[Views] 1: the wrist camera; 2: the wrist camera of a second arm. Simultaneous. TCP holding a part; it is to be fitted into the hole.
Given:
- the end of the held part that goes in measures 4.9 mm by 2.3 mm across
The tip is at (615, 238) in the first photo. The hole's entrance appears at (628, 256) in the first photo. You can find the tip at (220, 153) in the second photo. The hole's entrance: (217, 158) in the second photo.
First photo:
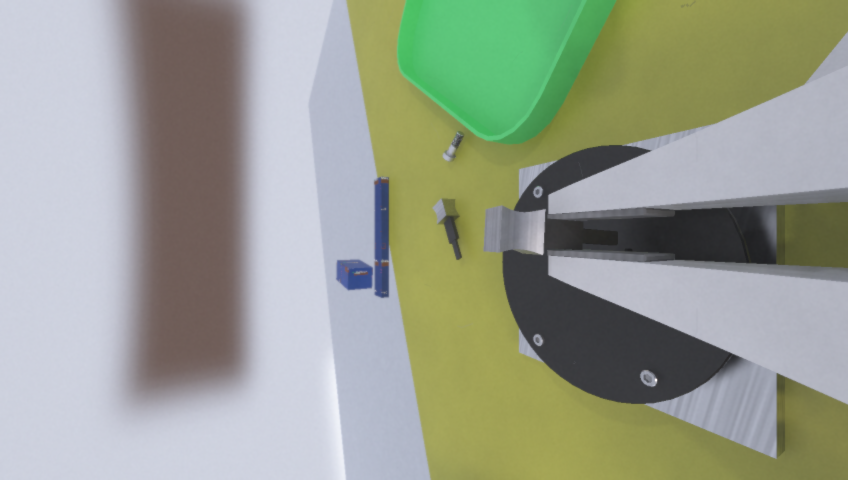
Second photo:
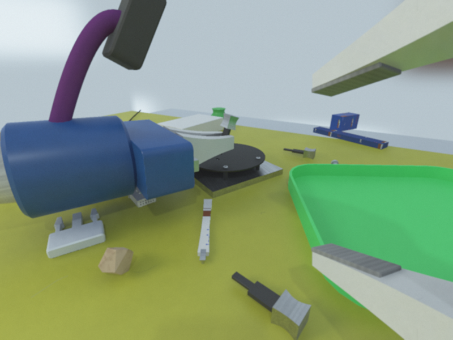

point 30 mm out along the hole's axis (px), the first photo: (574, 259)
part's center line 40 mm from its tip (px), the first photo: (507, 230)
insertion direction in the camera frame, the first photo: [0.87, 0.00, 0.50]
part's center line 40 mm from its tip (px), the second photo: (230, 120)
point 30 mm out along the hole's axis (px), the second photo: (217, 134)
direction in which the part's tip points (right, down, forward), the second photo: [-0.28, 0.92, 0.28]
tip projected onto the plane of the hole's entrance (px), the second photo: (220, 160)
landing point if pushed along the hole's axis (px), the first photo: (630, 238)
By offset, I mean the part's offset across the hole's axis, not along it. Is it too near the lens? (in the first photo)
Yes
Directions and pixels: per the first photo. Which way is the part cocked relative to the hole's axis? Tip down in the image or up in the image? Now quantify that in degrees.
down, 5°
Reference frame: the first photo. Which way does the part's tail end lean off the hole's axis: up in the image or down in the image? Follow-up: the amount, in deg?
up, 5°
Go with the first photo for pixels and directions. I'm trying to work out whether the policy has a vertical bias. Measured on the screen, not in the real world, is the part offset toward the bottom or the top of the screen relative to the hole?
Top
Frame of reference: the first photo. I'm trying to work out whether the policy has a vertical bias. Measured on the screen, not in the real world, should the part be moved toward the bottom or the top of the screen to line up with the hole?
Bottom
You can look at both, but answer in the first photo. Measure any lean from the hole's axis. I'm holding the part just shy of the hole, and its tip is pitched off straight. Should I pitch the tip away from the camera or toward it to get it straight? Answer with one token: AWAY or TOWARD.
AWAY
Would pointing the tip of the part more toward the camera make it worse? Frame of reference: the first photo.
Yes
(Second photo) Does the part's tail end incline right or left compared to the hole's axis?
right
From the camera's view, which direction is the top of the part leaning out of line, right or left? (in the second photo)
Right
